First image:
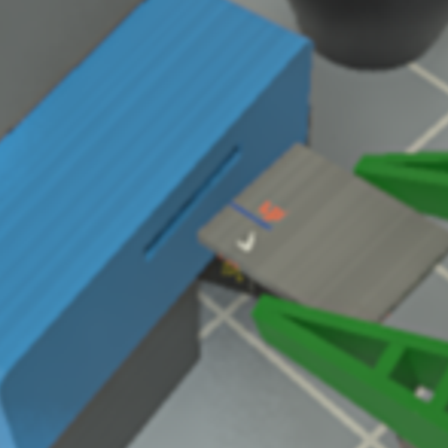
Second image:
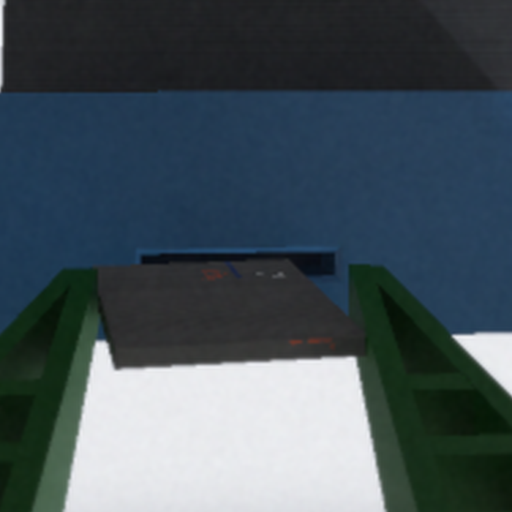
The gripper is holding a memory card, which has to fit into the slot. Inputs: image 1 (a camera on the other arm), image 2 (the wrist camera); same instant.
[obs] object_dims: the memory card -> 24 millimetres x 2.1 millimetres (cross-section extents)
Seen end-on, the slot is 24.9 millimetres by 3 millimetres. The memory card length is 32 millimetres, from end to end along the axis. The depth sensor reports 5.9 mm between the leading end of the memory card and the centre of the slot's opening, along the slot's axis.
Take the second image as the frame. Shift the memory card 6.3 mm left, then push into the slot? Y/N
No. That move goes the wrong way. Swing the memory card's back end 7° left and 7° toward the top of the picture, pivoting on its leading end. Shift the memory card 6.3 mm right. Then push it straight in.
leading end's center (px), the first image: (248, 190)
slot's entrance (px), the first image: (195, 199)
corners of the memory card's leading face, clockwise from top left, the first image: (196, 232), (297, 142), (297, 150), (197, 241)
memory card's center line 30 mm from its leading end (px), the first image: (398, 284)
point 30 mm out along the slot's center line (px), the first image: (355, 292)
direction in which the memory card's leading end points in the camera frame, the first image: [-0.71, -0.47, 0.53]
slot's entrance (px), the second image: (239, 265)
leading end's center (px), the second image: (191, 271)
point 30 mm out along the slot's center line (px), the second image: (261, 295)
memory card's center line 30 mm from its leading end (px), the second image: (239, 345)
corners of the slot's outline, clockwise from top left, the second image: (140, 254), (336, 251), (336, 276), (140, 279)
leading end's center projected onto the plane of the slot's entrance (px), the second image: (189, 266)
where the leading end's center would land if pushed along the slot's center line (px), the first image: (218, 173)
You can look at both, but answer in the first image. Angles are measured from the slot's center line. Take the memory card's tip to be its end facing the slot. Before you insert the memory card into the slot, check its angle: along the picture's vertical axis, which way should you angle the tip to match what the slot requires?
Down
